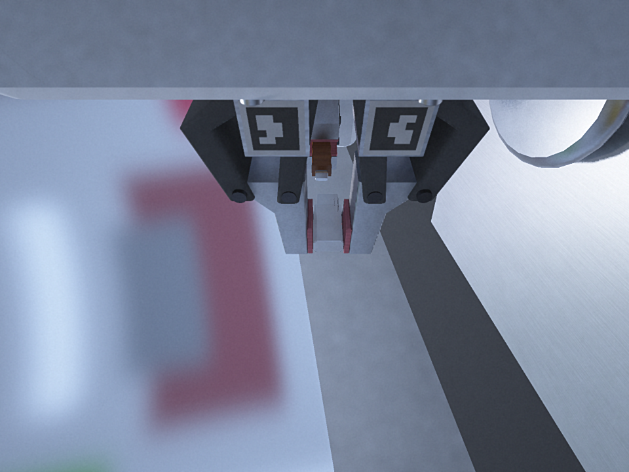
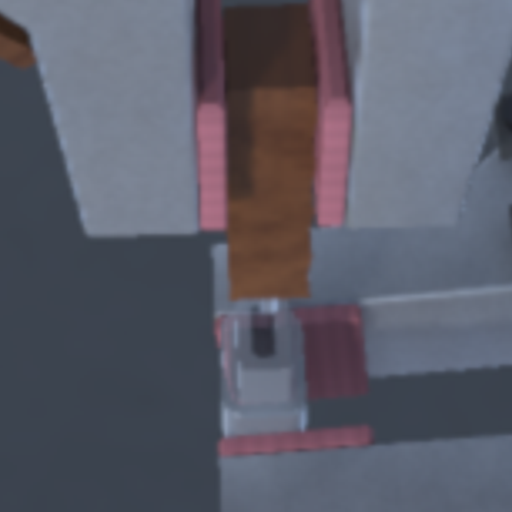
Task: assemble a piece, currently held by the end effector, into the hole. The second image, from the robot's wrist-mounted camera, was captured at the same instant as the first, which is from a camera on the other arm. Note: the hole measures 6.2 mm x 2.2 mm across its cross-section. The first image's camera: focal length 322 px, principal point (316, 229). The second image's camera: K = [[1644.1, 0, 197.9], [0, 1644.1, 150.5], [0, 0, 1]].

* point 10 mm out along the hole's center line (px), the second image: (264, 269)
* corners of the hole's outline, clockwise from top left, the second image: (250, 301), (273, 300), (277, 356), (253, 356)
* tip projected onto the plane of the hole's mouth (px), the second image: (266, 348)
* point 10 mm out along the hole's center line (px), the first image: (326, 180)
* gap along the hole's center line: 10.3 mm
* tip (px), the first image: (321, 179)
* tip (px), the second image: (267, 288)
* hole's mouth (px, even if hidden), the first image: (327, 197)
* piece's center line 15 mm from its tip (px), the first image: (321, 155)

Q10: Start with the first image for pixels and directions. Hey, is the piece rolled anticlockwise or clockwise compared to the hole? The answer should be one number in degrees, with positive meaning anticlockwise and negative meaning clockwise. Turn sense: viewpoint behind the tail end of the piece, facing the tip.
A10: 0.0
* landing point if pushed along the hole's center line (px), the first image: (321, 197)
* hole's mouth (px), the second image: (263, 328)

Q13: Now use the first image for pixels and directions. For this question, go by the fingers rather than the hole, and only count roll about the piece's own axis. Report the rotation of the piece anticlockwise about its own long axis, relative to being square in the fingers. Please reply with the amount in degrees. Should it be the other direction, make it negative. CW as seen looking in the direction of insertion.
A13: 0.0
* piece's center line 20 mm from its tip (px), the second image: (268, 149)
